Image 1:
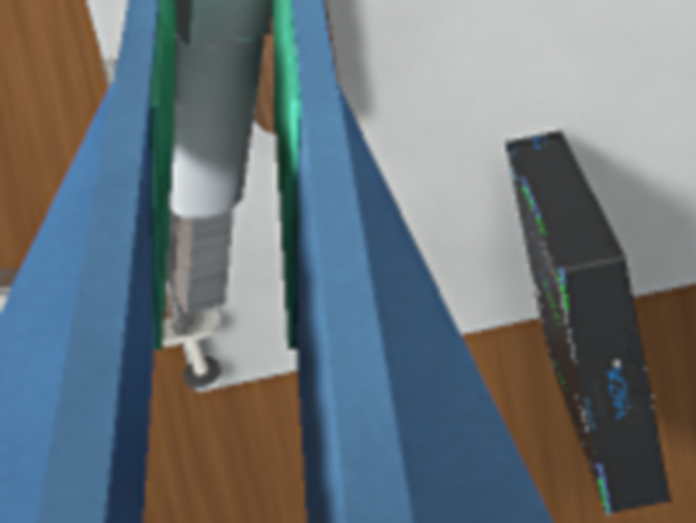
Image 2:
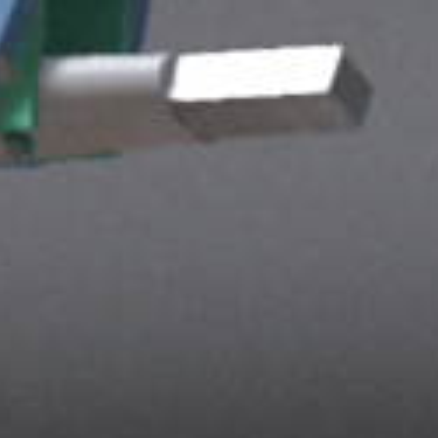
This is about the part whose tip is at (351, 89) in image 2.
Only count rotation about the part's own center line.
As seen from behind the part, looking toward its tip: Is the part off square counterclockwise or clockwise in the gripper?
Counterclockwise
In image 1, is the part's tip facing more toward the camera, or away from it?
Away
